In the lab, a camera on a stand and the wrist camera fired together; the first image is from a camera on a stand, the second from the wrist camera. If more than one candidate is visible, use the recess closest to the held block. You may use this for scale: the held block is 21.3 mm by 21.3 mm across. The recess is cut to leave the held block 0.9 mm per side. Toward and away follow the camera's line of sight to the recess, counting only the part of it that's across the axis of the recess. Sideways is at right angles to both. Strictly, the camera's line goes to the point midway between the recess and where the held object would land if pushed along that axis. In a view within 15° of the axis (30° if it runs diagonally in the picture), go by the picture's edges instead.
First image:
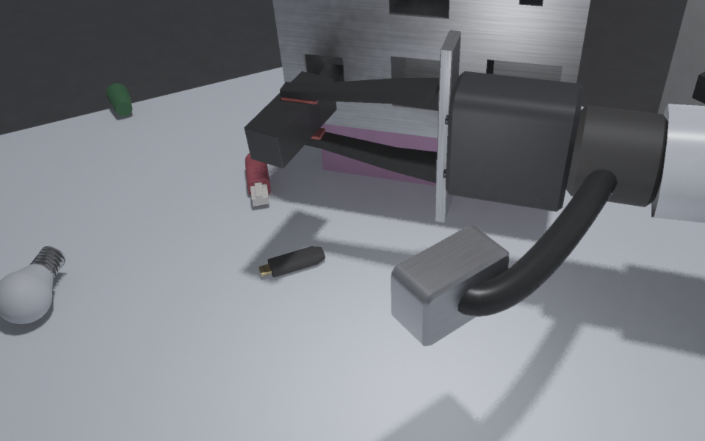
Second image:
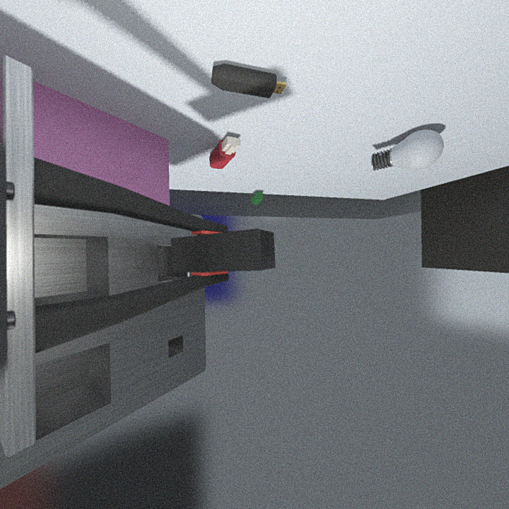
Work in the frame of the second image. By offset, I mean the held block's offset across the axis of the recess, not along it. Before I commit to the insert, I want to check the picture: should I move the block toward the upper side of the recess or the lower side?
Move it toward the lower side in the picture.
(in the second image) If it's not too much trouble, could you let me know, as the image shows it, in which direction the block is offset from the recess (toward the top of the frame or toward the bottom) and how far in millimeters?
Toward the top of the frame, 5.1 mm
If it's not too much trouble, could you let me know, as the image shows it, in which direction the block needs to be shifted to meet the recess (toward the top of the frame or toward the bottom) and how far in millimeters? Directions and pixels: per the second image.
Toward the bottom of the frame, 5.1 mm
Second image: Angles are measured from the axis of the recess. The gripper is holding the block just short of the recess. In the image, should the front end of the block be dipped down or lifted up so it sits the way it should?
up
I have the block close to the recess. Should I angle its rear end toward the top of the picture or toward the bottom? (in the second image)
Bottom
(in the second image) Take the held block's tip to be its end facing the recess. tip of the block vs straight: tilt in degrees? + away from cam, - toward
-11°
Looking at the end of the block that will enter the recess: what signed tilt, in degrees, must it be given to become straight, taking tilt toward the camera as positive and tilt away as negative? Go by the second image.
-11°
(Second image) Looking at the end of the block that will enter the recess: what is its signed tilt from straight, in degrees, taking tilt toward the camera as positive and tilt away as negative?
11°
